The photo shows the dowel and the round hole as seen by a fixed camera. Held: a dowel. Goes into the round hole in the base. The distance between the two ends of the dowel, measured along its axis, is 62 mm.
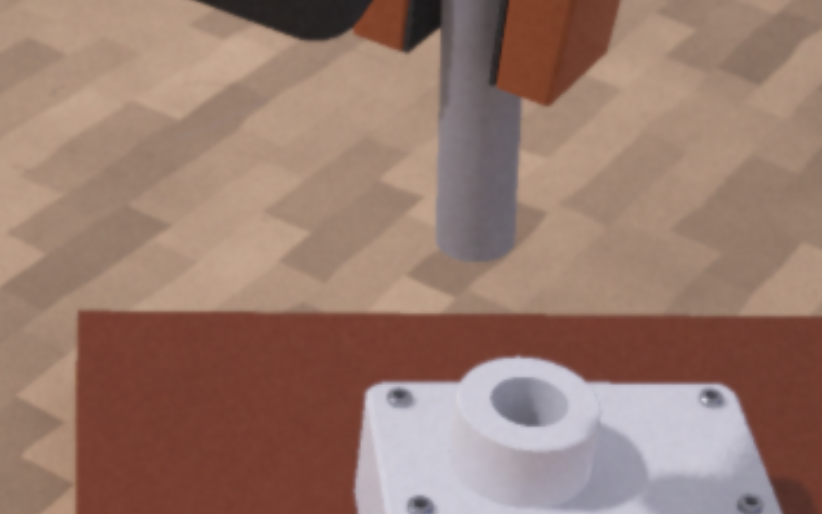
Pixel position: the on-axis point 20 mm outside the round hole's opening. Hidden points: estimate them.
(546, 304)
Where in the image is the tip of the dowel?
(475, 239)
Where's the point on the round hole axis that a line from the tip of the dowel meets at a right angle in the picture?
(561, 216)
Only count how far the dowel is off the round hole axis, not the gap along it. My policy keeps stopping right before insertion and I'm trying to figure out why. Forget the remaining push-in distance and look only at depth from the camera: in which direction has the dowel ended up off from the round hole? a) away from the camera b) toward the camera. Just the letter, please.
b
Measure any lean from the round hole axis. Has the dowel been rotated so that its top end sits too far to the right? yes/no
no
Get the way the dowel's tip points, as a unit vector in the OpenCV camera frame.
[-0.02, 0.84, 0.54]
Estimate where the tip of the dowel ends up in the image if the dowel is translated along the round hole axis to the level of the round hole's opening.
(447, 427)
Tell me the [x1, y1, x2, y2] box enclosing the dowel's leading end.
[435, 217, 514, 262]
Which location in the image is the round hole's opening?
(529, 401)
